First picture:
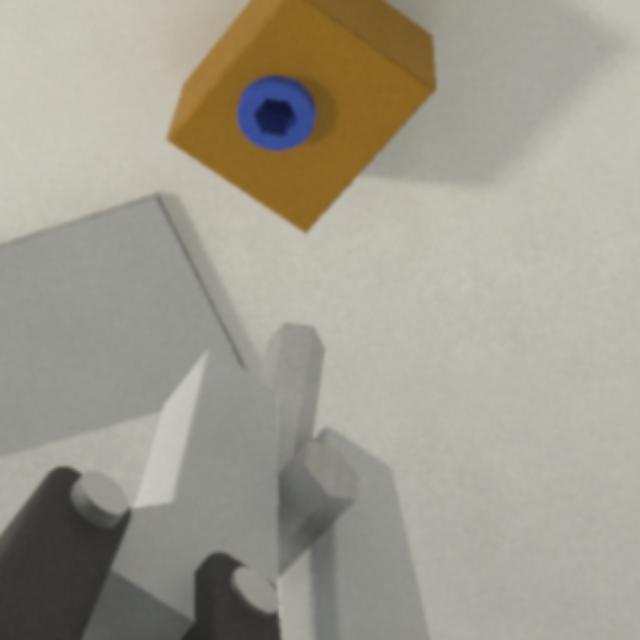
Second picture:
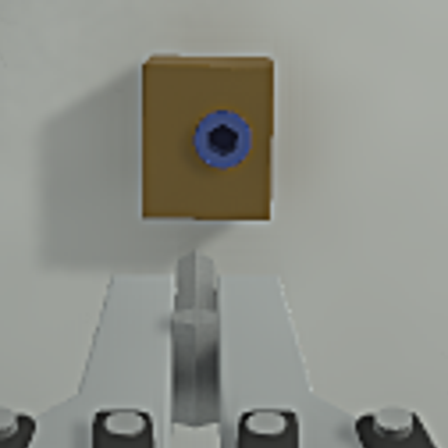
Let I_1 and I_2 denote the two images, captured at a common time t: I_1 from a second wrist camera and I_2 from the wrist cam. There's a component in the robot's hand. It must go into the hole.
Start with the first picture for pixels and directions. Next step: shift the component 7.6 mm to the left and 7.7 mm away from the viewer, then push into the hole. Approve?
Not yet. Tilt the component's back end 3° to the right, pivoting on its tip. Then make that move, and push it straight in.
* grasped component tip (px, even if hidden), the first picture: (296, 342)
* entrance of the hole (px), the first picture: (275, 117)
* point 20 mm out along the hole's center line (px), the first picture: (266, 173)
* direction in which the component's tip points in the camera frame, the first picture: [0.11, -0.38, 0.92]
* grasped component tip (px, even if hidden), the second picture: (195, 269)
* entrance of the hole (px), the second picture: (222, 140)
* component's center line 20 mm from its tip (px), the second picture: (195, 306)
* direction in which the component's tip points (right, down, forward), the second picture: [0.00, -0.03, 1.00]
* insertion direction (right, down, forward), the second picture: [0.05, -0.03, 1.00]
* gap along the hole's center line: 74.0 mm
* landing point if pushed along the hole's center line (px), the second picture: (210, 181)
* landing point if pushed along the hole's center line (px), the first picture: (322, 85)
